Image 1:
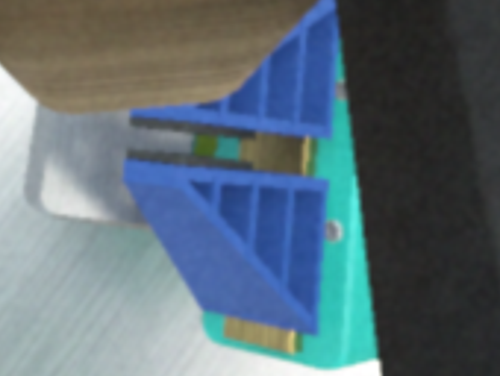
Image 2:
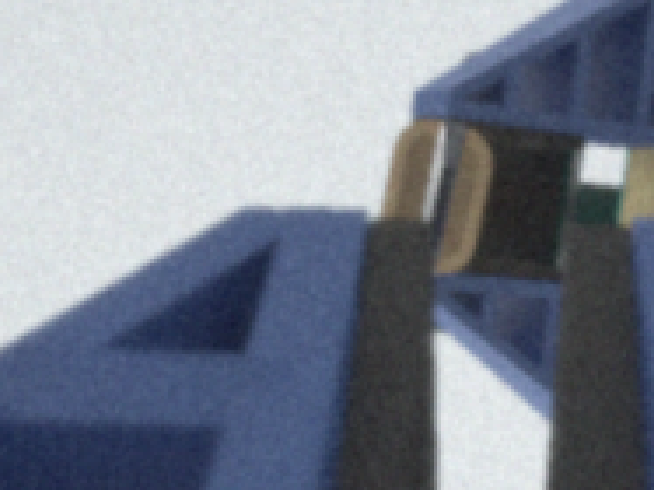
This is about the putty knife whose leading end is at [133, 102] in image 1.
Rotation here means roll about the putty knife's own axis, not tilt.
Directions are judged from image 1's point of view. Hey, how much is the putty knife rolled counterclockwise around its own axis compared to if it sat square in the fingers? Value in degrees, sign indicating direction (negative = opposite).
7
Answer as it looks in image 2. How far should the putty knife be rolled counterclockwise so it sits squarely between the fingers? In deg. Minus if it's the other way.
7
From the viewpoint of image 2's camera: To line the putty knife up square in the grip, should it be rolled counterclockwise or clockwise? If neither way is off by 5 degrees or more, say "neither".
counterclockwise
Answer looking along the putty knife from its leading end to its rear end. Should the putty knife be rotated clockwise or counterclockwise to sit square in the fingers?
counterclockwise
